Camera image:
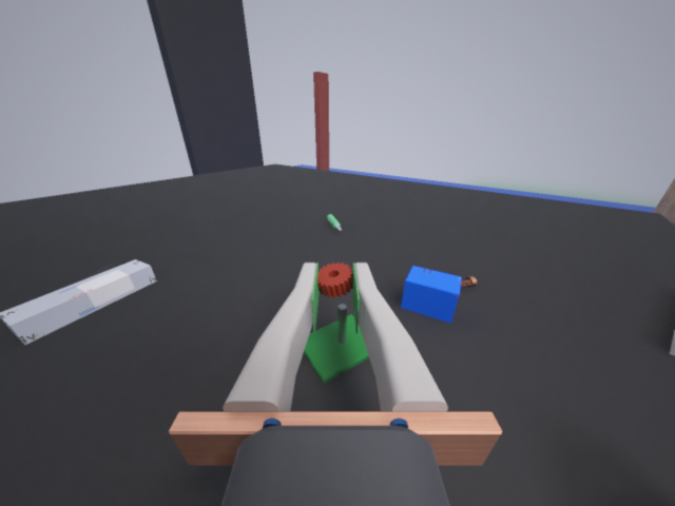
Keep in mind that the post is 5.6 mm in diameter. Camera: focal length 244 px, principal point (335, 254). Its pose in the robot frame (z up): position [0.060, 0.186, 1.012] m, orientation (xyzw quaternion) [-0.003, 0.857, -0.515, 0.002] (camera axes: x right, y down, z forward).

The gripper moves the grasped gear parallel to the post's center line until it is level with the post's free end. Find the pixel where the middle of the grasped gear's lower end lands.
(336, 301)
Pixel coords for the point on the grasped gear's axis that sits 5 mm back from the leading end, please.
(334, 278)
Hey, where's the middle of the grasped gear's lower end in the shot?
(336, 285)
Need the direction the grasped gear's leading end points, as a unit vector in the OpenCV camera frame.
[0.18, 0.82, 0.54]
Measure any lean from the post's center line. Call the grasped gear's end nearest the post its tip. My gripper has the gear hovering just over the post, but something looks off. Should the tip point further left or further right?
Further left.
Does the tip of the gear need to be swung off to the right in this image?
No.
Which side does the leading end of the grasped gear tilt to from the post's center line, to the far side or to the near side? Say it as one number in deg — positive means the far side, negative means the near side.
6
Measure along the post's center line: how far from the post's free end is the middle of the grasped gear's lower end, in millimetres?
12 mm
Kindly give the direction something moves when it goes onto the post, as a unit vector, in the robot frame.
[0.00, 0.00, -1.00]
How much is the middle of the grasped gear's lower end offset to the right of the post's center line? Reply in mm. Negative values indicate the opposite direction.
-4
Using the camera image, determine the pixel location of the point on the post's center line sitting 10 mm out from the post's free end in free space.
(342, 292)
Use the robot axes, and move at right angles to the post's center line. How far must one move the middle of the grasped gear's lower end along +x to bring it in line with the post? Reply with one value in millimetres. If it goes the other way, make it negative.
-4
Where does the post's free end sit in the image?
(342, 306)
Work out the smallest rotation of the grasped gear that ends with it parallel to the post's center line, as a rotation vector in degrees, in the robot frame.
[5, -10, 0]
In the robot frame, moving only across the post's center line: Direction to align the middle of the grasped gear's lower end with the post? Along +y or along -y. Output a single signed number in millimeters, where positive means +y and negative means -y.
5
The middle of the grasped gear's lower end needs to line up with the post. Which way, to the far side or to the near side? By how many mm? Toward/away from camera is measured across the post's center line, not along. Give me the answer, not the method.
Near side, 5 mm
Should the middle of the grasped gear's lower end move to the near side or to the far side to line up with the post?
Near side
